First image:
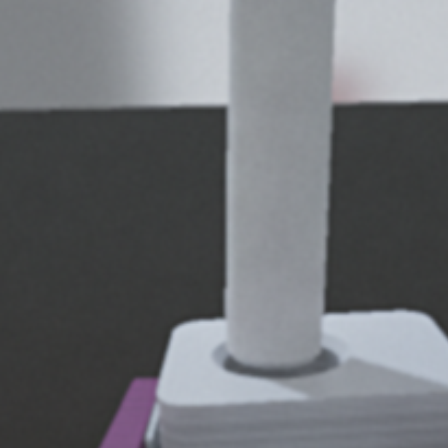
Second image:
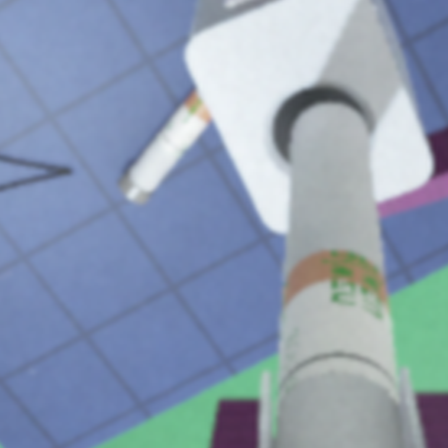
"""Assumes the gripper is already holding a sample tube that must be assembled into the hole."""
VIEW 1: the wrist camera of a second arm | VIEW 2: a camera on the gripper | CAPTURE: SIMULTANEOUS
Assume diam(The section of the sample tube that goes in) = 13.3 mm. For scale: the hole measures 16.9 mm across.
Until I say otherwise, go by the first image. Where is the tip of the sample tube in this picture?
(273, 352)
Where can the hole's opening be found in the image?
(281, 351)
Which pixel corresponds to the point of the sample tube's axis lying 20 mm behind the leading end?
(277, 211)
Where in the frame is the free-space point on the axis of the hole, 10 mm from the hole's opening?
(278, 284)
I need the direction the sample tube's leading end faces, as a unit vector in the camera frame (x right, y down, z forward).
[-0.03, 0.97, 0.25]
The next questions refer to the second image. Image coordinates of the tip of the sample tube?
(330, 137)
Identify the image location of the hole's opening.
(319, 134)
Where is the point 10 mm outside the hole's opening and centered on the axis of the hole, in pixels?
(321, 159)
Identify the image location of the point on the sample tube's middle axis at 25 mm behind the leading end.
(331, 197)
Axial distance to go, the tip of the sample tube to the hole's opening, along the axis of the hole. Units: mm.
0.5 mm
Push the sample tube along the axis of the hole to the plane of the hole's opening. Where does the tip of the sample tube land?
(329, 136)
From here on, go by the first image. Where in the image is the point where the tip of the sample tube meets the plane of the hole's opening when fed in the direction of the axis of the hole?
(273, 355)
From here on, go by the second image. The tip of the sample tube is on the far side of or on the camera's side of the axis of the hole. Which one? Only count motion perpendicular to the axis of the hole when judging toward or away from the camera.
far side
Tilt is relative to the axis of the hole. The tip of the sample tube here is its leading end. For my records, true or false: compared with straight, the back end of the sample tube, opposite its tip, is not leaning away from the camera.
True
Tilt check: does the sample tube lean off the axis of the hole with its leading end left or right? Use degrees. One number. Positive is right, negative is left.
1.3
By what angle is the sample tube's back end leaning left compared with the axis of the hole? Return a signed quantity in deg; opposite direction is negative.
1.3
